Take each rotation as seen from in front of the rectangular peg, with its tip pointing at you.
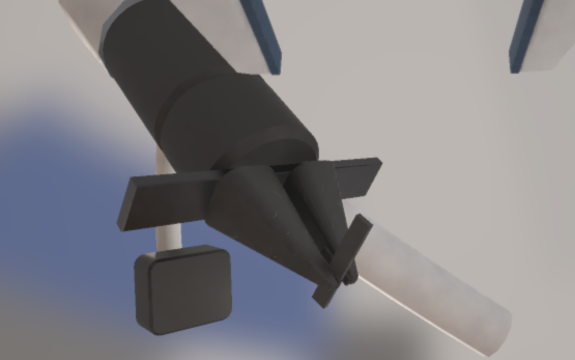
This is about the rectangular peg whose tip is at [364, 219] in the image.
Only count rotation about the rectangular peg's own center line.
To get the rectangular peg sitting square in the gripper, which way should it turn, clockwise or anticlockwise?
clockwise
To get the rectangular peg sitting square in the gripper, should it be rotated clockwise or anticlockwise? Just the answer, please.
clockwise
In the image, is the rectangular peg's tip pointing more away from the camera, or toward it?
toward
